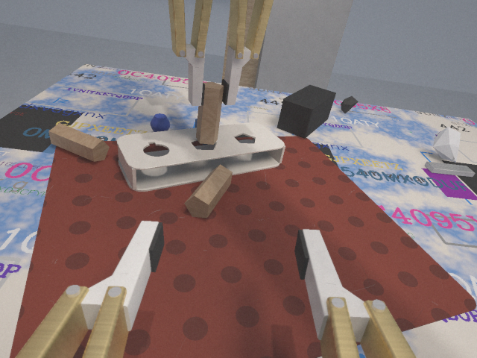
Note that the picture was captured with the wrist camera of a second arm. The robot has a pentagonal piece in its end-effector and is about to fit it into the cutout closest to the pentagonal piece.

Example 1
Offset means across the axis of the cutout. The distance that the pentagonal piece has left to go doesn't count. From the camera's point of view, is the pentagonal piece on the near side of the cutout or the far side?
The far side.

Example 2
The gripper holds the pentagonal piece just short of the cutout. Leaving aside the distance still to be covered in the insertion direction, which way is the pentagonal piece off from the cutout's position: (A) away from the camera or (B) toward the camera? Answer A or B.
A

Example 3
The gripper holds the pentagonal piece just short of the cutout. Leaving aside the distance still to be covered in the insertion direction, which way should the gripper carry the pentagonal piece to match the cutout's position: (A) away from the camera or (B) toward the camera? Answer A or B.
B

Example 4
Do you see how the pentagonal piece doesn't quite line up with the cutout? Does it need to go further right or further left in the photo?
It needs to go further left.

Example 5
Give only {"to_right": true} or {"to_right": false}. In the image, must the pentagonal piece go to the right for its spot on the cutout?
{"to_right": false}
